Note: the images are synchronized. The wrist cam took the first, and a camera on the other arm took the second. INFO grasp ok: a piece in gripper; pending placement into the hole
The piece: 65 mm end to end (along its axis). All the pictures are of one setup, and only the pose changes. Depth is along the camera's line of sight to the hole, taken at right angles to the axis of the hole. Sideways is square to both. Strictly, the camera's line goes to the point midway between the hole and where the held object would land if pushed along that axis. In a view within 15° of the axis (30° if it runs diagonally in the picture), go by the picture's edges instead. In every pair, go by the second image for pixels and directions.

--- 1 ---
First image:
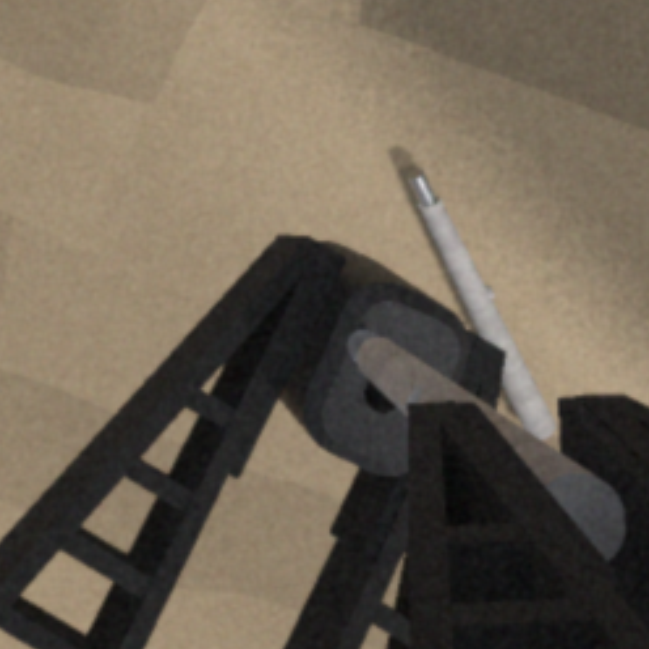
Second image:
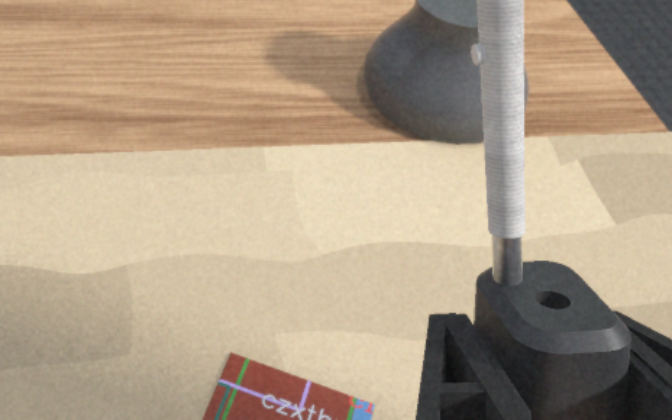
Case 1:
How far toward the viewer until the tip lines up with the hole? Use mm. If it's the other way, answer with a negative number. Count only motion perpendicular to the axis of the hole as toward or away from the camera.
+2
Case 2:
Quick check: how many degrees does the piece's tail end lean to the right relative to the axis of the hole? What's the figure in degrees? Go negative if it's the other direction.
-5

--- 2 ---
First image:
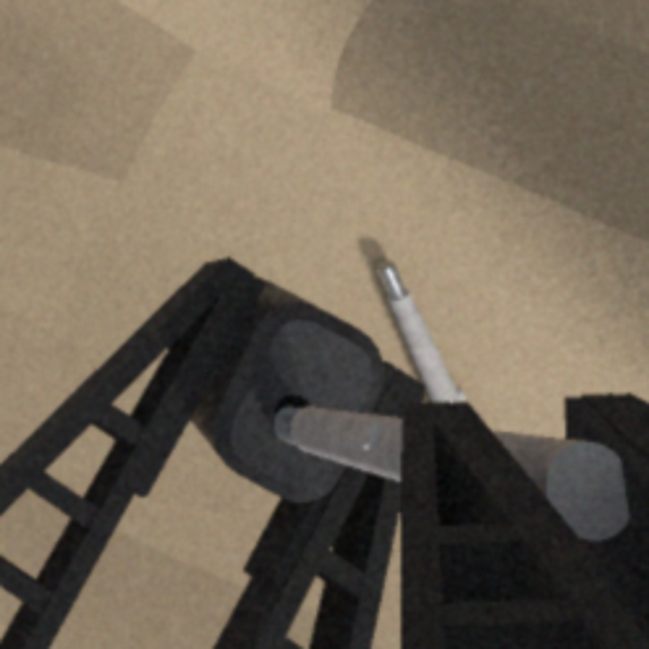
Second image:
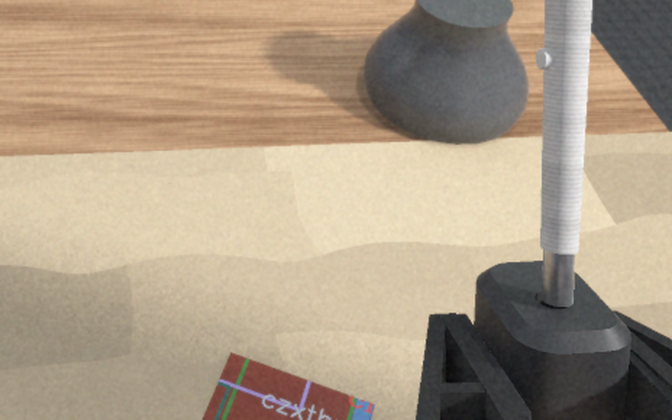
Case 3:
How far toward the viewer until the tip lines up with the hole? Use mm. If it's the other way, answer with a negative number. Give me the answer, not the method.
-1
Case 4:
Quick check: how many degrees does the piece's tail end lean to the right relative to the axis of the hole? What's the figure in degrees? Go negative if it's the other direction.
-2

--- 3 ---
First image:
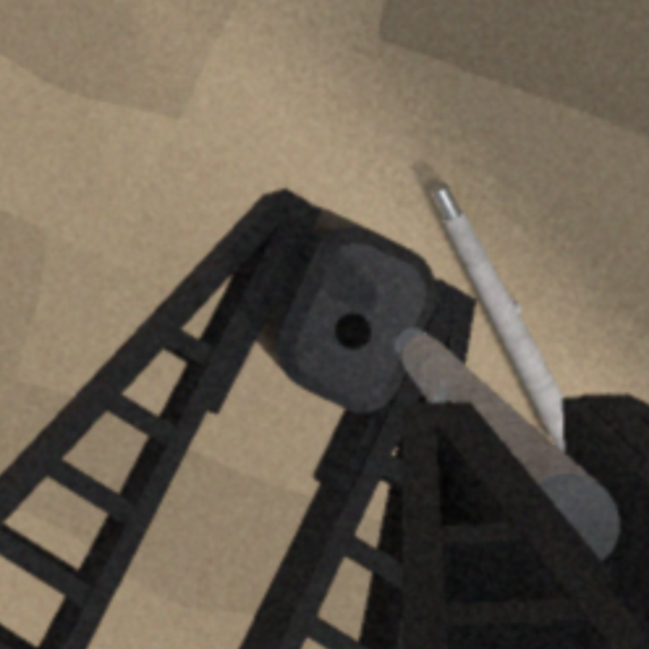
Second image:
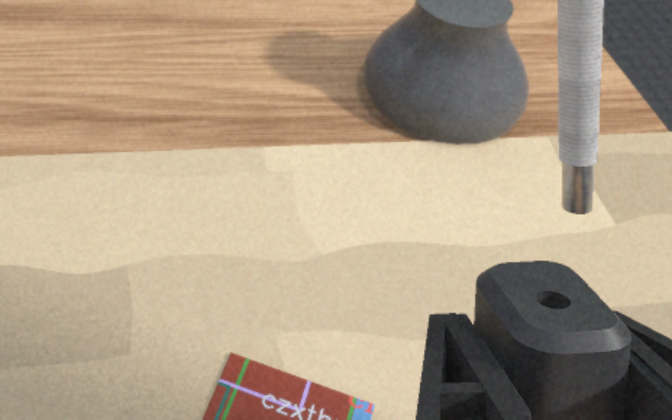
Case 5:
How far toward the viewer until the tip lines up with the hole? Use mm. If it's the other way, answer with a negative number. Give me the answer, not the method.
+4
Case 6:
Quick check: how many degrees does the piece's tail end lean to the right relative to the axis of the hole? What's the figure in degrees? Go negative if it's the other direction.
-3
